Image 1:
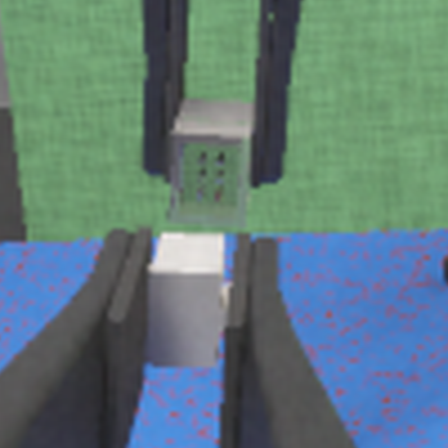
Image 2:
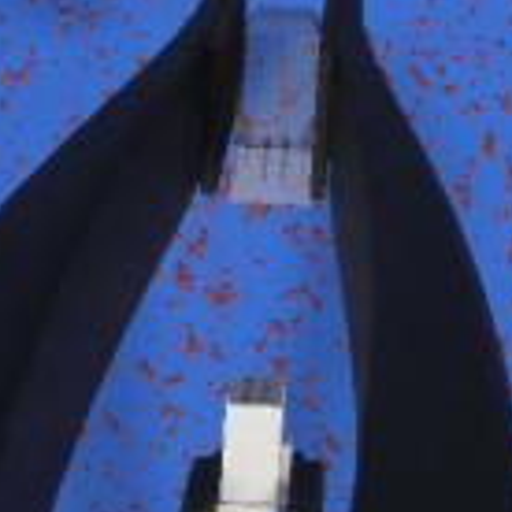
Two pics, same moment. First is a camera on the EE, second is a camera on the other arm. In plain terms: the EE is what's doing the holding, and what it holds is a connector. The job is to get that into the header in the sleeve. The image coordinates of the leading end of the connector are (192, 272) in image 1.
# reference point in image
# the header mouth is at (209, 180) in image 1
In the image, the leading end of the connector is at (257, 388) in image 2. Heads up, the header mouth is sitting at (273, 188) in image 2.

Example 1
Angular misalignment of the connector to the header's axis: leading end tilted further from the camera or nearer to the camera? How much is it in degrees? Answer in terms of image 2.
Nearer, 1.8°
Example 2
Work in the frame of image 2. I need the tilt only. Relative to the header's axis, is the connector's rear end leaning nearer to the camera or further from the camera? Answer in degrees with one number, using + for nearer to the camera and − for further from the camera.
-1.8
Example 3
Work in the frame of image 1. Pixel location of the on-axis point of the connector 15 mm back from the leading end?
(183, 318)
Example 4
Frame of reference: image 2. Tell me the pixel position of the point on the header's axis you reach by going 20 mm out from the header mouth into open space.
(263, 334)
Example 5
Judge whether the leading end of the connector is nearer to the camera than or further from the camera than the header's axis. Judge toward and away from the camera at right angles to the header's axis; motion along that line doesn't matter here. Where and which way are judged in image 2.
Further
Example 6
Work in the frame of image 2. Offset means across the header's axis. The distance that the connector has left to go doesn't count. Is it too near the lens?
No
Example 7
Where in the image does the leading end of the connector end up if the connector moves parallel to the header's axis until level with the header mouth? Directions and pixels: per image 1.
(204, 205)
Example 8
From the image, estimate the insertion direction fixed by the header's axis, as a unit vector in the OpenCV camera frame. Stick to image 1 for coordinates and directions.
[-0.06, -0.19, 0.98]
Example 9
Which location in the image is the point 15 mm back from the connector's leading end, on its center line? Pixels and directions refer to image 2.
(250, 492)
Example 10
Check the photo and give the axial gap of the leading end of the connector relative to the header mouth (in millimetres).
29.1 mm
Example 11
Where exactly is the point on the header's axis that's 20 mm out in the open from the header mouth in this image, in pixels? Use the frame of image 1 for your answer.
(201, 221)
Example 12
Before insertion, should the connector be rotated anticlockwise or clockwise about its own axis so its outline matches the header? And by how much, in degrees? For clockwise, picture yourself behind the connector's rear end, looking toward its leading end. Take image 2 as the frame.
Clockwise, 0.8°
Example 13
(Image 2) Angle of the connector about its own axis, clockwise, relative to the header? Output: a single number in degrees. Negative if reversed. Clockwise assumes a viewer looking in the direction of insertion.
-0.8
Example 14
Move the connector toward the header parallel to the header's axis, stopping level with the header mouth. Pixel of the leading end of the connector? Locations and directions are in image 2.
(271, 180)
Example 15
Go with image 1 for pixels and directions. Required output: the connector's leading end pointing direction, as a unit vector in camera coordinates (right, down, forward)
[-0.06, -0.22, 0.97]
